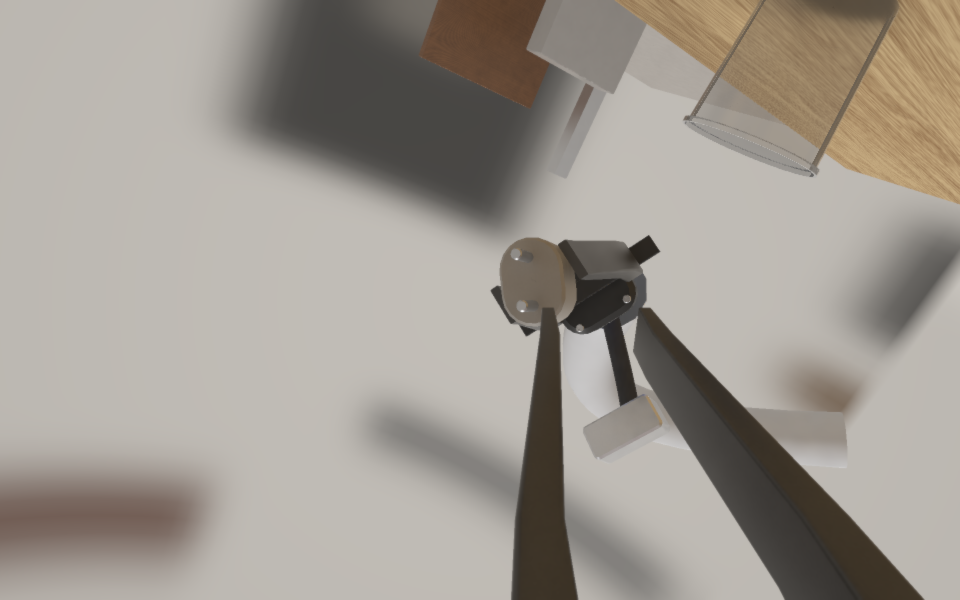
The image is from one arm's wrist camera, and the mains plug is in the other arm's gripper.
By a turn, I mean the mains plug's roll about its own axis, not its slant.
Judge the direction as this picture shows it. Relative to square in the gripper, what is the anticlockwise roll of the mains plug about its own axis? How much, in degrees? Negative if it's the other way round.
-26
